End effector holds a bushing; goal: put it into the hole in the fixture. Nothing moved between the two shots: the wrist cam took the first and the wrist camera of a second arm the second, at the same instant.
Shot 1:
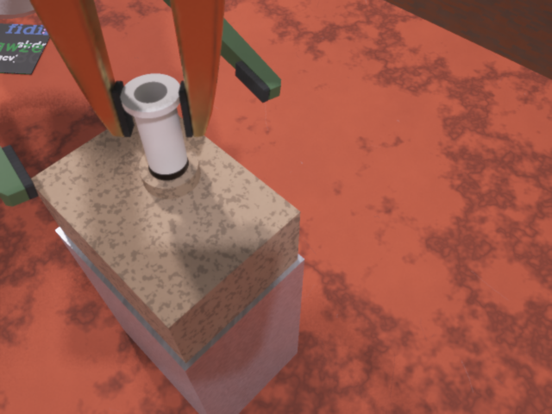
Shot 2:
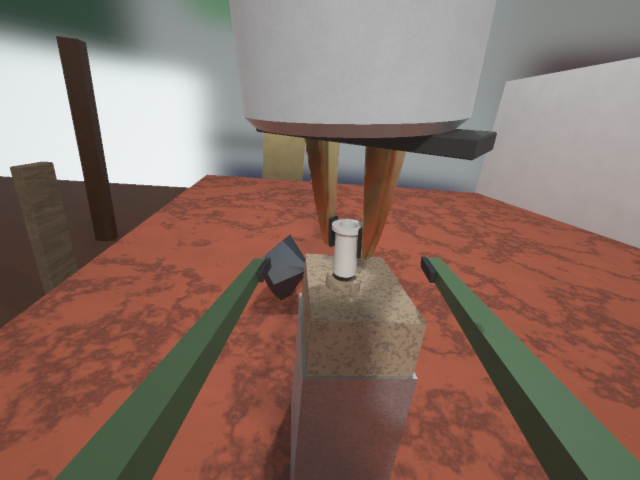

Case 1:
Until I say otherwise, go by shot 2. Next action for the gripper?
Tilt the bushing's back end 2° right and 4° away from the camera, pivoting on its tip. Then slide it straight in.
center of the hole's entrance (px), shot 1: (168, 164)
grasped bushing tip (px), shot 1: (167, 159)
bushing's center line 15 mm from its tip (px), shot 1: (158, 121)
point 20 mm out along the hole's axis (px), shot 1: (155, 118)
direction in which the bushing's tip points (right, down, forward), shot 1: [0.01, 0.62, 0.78]
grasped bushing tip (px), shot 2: (344, 271)
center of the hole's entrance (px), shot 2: (343, 275)
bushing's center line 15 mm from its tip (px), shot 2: (346, 244)
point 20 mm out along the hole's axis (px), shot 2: (348, 239)
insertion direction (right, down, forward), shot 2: [-0.09, 0.93, 0.36]
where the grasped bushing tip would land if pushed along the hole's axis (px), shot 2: (343, 275)
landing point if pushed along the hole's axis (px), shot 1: (169, 165)
